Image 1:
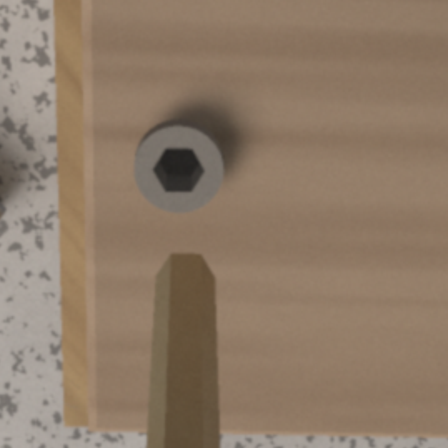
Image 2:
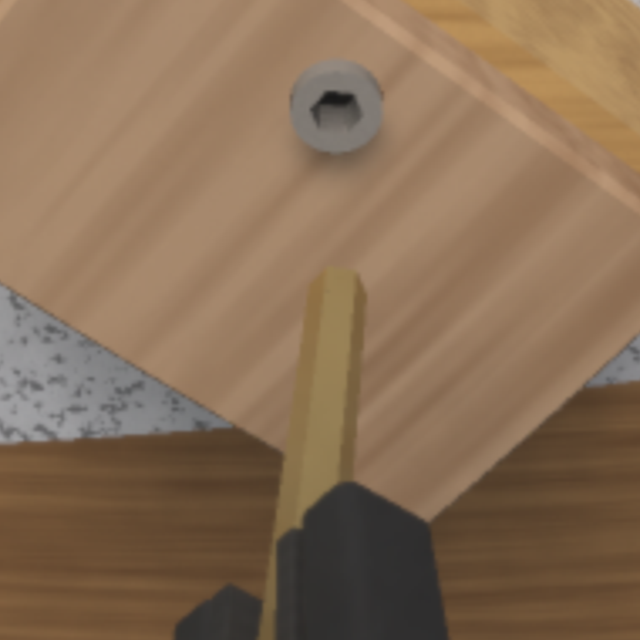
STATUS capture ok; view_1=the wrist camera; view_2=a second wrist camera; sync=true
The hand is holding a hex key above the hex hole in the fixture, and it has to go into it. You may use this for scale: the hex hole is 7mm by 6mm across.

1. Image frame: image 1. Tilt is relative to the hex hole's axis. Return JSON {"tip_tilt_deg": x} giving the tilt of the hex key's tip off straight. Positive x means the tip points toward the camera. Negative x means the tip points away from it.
{"tip_tilt_deg": 5}
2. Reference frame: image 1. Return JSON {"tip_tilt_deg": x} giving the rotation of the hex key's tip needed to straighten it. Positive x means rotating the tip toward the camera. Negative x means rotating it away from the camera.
{"tip_tilt_deg": -5}
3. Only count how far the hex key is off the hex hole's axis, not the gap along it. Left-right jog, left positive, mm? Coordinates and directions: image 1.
1 mm
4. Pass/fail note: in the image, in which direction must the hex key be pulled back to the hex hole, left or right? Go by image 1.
Left
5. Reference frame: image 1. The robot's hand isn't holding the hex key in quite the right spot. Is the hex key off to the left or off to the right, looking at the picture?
It's off to the right.
